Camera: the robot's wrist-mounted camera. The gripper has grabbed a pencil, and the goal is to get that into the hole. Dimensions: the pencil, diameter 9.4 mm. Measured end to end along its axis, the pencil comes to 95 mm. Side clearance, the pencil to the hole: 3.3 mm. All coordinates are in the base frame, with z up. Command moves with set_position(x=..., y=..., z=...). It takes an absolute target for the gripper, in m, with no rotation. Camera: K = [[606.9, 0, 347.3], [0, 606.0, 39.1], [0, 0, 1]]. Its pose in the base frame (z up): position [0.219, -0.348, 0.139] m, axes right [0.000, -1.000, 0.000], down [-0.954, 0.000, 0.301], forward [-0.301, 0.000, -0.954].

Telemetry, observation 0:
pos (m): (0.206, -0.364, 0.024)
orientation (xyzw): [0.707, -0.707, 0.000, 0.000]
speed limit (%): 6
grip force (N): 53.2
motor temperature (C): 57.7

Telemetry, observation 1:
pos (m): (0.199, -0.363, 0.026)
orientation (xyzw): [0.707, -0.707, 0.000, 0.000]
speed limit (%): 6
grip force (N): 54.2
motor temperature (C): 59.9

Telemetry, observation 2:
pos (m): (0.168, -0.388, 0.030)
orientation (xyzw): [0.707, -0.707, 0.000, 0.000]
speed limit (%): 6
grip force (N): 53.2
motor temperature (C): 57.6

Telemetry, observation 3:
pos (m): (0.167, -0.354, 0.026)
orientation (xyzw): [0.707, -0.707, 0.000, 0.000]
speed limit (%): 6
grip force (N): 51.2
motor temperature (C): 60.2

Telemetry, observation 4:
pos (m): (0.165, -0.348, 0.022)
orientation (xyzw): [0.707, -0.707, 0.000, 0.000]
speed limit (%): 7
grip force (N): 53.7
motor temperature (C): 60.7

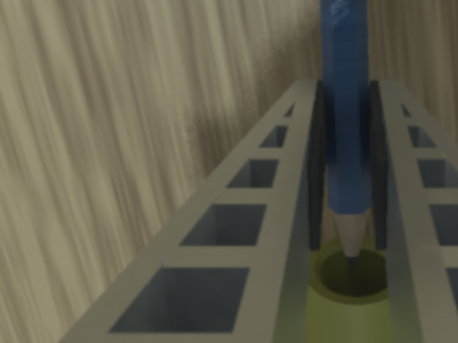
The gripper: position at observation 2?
(0.168, -0.388, 0.030)
